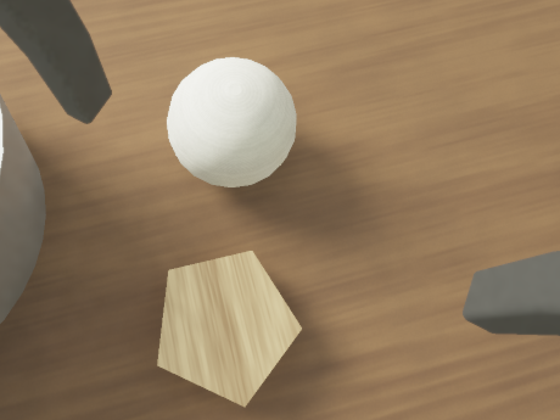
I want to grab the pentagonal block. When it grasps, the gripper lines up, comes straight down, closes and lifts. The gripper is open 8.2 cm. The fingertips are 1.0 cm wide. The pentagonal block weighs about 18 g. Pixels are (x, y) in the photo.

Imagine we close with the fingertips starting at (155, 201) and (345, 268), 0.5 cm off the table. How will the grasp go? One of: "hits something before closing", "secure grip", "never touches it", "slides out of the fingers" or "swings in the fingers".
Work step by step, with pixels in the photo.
Way in: clear.
Between the pads: nothing. They close 0.3 cm to the side of it.
Answer: never touches it
